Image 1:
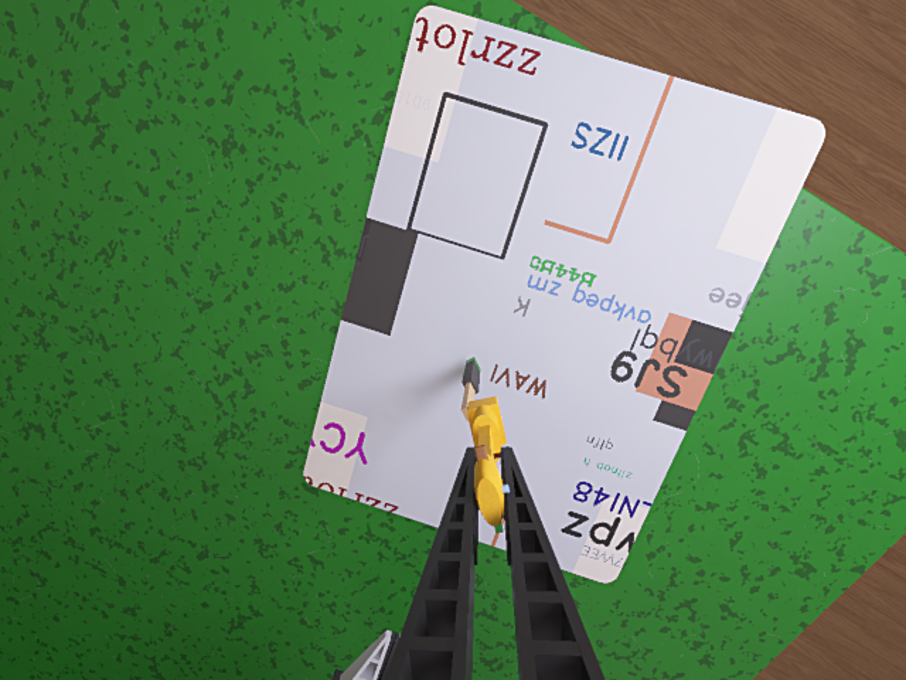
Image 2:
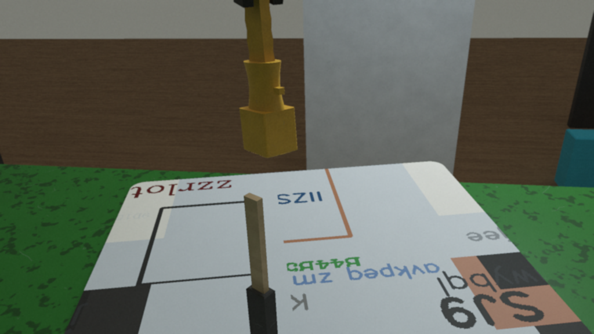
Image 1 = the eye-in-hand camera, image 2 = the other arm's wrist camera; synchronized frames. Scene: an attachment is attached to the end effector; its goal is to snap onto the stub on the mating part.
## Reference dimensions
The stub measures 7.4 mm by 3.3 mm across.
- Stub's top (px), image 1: (466, 414)
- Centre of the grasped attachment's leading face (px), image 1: (486, 417)
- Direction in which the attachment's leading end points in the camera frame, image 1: [0.08, -0.06, 1.00]
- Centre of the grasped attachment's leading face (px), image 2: (270, 149)
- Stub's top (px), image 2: (253, 196)
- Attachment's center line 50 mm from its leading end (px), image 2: (257, 19)
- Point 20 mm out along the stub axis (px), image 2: (249, 151)
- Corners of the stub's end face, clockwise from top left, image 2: (243, 195), (249, 192), (262, 197), (256, 201)
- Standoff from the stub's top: 16 mm
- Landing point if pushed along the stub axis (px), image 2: (272, 185)
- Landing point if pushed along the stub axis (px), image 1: (486, 405)

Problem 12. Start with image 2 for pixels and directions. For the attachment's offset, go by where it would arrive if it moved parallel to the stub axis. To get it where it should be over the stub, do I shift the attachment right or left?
left

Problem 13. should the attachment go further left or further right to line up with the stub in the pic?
further left

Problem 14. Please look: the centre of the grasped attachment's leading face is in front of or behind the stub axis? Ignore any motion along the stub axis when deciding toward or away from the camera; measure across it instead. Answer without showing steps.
Behind

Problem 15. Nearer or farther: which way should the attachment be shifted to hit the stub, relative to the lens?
Nearer

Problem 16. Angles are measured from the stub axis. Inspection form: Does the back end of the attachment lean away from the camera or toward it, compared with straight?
The back end leans 7° away from the camera.

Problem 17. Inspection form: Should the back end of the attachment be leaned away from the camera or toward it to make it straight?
The back end should be leaned 7° toward the camera.

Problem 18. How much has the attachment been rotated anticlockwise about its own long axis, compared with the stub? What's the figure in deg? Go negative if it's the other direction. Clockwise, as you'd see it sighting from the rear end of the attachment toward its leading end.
-14

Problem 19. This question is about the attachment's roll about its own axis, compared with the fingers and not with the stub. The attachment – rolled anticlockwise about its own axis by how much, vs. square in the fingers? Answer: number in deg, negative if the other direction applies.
+10

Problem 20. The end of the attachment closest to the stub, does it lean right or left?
It leans right.

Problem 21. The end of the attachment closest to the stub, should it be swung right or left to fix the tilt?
It should be swung left.
